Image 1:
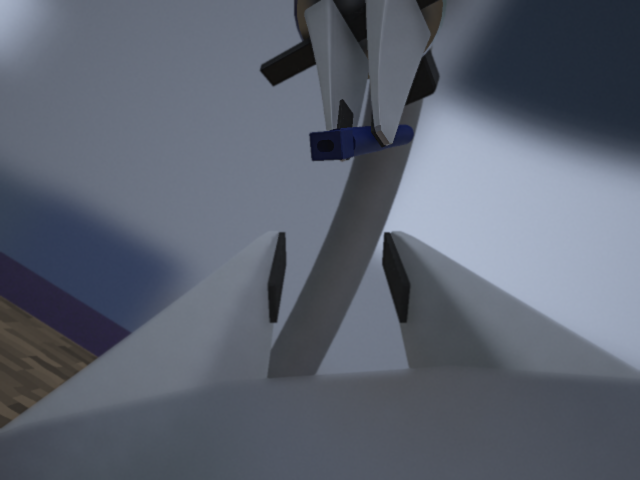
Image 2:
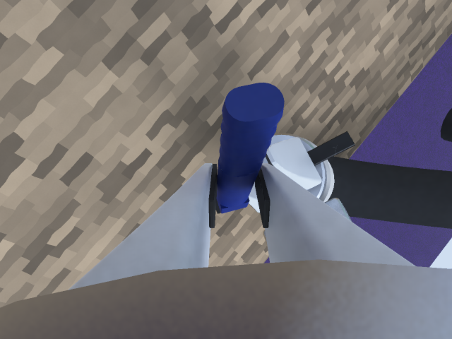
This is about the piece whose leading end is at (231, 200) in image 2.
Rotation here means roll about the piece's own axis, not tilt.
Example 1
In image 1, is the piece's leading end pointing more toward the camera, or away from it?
toward

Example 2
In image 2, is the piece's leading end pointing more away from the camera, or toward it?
away

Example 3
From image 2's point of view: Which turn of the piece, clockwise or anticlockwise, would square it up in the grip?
clockwise
